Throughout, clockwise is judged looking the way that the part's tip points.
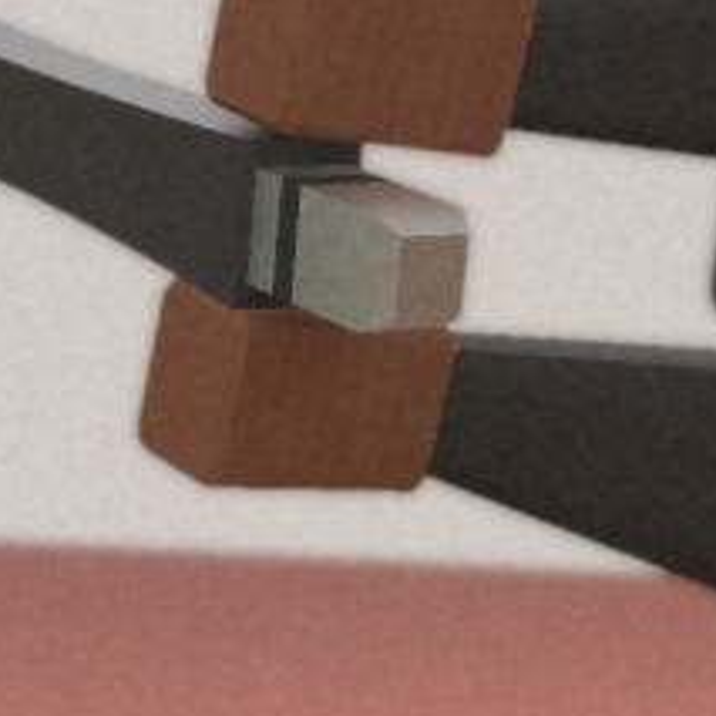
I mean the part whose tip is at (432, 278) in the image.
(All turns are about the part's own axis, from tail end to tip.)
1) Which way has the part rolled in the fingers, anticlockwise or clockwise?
Clockwise
